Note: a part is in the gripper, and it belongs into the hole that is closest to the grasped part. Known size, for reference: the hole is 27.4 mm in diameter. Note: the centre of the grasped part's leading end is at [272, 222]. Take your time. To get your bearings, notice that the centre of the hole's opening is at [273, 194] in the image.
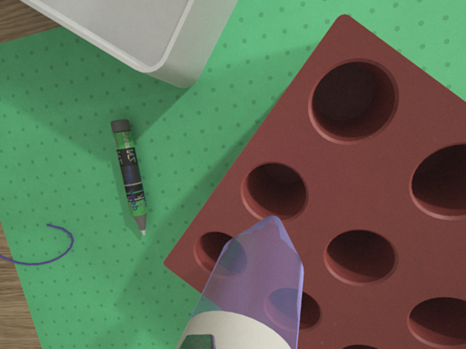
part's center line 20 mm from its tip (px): [263, 257]
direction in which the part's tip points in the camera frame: [0.28, -0.46, 0.84]
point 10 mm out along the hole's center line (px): [269, 204]
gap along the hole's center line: 13.4 mm
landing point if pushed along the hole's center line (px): [278, 206]
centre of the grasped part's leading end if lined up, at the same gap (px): [267, 208]
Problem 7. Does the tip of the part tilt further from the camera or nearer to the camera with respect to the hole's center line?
nearer
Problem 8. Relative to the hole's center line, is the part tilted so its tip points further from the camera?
no
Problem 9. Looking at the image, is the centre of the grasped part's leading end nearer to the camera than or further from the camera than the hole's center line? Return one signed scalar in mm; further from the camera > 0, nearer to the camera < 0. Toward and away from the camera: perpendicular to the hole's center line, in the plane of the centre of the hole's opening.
5.1
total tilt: 6 degrees
